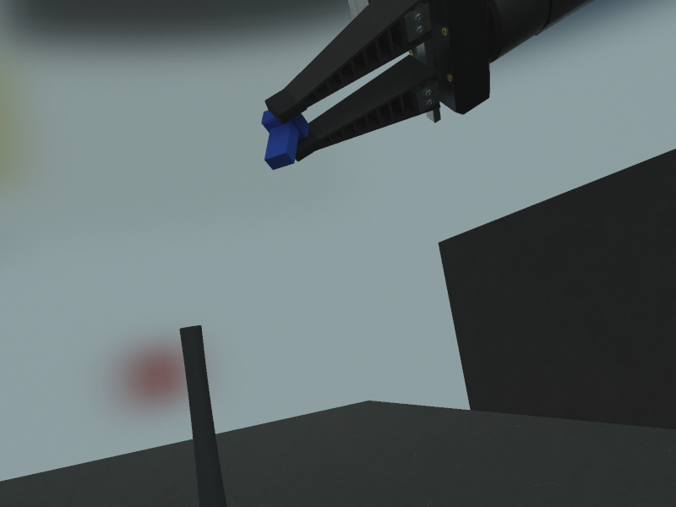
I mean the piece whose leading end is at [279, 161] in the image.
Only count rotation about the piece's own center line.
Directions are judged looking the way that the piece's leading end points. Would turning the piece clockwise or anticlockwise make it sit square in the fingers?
anticlockwise
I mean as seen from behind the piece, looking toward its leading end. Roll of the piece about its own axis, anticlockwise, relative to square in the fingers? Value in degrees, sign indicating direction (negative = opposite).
-13.4
